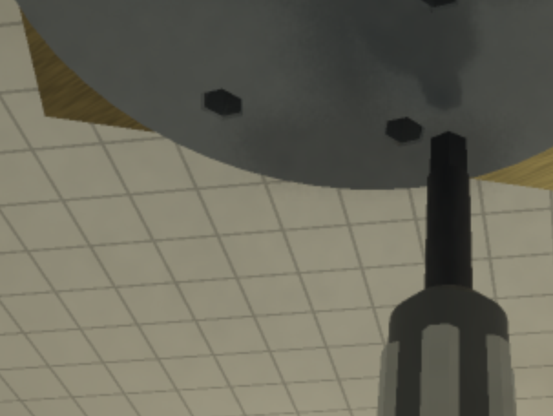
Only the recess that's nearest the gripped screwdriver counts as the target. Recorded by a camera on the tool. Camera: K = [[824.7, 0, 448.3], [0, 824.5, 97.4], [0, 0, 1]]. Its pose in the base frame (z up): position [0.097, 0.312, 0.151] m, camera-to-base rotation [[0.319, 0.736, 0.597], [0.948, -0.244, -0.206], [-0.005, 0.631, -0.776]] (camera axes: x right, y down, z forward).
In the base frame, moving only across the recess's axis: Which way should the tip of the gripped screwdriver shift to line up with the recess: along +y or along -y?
-y

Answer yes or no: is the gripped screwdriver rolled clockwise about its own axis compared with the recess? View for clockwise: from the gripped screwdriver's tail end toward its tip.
no

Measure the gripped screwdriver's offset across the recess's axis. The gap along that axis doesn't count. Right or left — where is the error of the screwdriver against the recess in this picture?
Right

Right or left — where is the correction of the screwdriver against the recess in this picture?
Left

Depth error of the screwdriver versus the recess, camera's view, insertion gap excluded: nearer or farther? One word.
nearer

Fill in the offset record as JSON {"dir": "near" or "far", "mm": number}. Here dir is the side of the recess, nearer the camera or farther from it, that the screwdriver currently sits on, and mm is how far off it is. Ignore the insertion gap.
{"dir": "near", "mm": 8.8}

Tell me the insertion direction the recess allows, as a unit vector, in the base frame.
[-0.11, 0.06, -0.99]

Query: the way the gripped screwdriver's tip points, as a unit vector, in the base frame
[-0.05, 0.01, -1.00]

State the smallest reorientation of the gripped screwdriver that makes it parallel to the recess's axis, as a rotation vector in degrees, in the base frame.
[3, 3, 0]

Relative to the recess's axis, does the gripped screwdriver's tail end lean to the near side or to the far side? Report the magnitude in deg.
near side, 4°

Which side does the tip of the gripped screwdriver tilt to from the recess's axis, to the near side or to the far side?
far side

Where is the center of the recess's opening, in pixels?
(403, 132)

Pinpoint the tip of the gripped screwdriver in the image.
(448, 143)

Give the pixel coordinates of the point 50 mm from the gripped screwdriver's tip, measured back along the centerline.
(448, 364)

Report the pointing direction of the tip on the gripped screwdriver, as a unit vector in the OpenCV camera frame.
[0.00, -0.67, 0.74]

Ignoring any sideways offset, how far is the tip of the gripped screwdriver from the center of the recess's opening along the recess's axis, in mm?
10.1 mm

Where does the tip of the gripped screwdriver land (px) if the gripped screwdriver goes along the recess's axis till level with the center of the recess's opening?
(450, 107)
